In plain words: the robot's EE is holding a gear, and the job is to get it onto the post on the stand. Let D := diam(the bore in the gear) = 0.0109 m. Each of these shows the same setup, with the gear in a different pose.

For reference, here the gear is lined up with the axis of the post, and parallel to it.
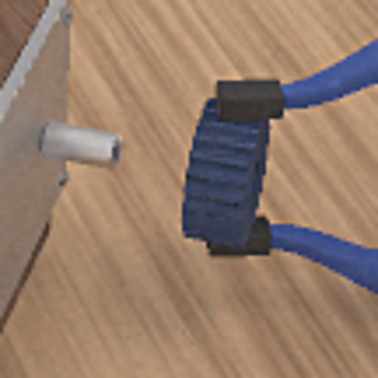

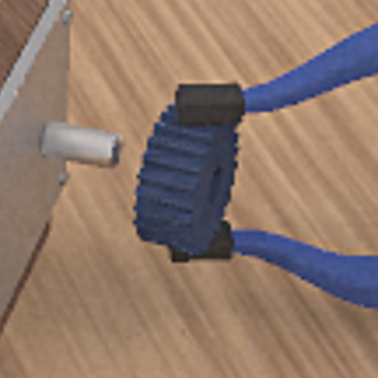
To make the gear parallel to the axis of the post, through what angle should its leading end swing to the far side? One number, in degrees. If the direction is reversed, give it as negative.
-7

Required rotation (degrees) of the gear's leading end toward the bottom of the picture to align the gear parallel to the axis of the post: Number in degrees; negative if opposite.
3
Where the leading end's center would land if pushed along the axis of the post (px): (118, 163)
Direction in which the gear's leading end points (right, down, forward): [-0.91, -0.20, 0.36]

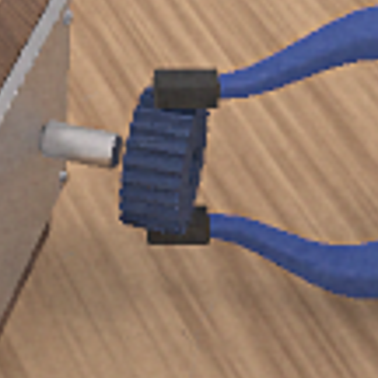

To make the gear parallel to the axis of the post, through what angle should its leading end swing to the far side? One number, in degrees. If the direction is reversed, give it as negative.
0

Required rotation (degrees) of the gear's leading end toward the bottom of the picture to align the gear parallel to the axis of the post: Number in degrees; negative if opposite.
-1
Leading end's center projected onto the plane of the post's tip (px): (122, 152)
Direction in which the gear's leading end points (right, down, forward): [-0.96, -0.16, 0.24]
